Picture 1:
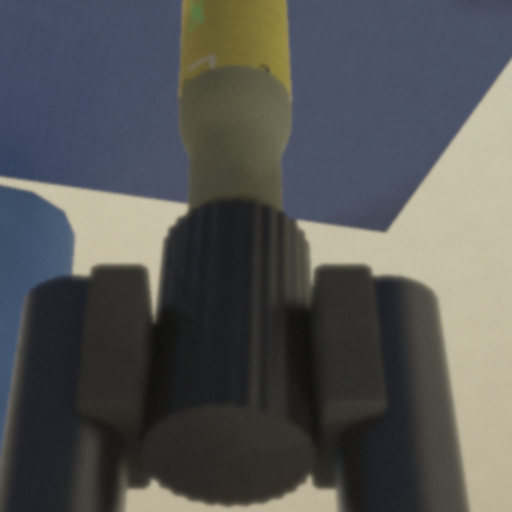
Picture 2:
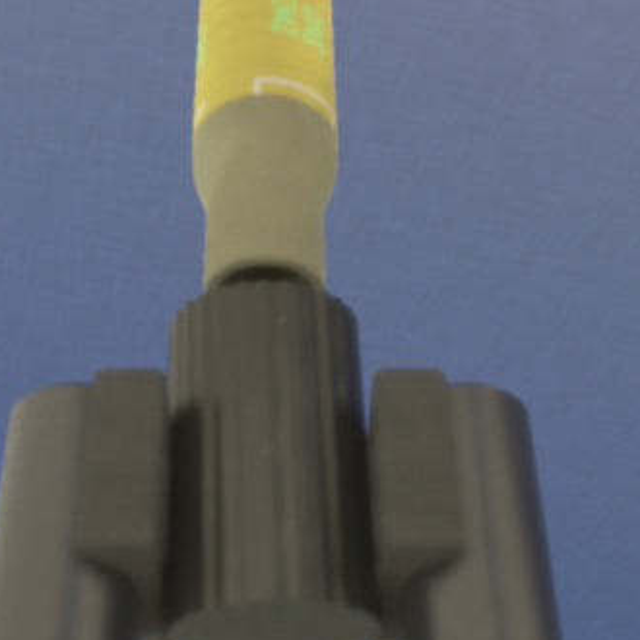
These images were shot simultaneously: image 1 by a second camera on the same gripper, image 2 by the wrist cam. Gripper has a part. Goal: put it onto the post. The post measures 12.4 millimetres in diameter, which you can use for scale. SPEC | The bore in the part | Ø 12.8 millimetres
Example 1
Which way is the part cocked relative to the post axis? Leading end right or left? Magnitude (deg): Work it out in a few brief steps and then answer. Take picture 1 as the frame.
Leading end at [236, 252]
30 mm back along its center line: [228, 457]
If it were straight, that would be at [237, 477]
The difference has a component of 8.9 px left
At about 9.42 px/mm, that's 8.9 / 9.42 = 0.9 mm
Its tail end leans asin(0.9 / 30) = 2° that way, so its leading end points right
Answer: 2 degrees right
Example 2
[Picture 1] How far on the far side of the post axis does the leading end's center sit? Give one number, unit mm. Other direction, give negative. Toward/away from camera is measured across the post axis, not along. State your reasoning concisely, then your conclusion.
Picture 1: leading end at [236, 252], post at [235, 224]
Picture 2: leading end at [263, 330], post at [264, 297]
Let g be the gap along the axis, d the offset away from picture 1's camera, and s the offset to the right in picture 1
s ≈ 0.1 mm
In picture 1 it looks 3.5 mm out along the axis: 0.79 g + 0.62 d = 3.5
In picture 2 it looks 3.3 mm out along the axis: 0.78 g - 0.63 d + 0.01 s = 3.3
Solving: g = 4.3 mm, d = 0.1 mm
Answer: 0.1
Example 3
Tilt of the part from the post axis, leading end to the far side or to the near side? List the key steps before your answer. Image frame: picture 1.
Leading end at [236, 252]
30 mm back along its center line: [228, 457]
If it were straight, that would be at [237, 477]
The difference has a component of 17.4 px to the near side
At about 4.21 px/mm, that's 17.4 / 4.21 = 4.1 mm
Its tail end leans asin(4.1 / 30) = 8° that way, so its leading end points to the far side
Answer: Far side
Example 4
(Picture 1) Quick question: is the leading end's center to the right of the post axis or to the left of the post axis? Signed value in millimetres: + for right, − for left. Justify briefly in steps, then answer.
Leading end at [236, 252], post at [235, 224]
Gap along the axis ≈ 4.4 mm
Pushed straight on, it lands at [236, 225]
Its miss has a component of 1.0 px right
Scale that way ≈ 7.8 px/mm
Offset = 1.0 / 7.8 = 0.1 mm
Answer: 0.1
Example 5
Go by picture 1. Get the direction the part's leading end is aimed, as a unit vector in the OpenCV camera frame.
[0.03, -0.66, 0.75]
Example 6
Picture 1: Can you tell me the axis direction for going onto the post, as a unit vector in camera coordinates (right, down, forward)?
[0.00, -0.76, 0.65]
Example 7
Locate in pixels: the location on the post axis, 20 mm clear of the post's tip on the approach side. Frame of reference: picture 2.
[264, 468]
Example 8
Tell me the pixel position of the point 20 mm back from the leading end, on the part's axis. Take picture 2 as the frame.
[269, 523]
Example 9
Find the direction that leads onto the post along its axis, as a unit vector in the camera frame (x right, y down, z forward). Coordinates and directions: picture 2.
[0.00, -0.76, 0.65]
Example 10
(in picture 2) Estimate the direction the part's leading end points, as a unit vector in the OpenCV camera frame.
[-0.03, -0.84, 0.54]
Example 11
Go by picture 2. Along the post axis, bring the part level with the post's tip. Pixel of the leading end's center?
[263, 296]
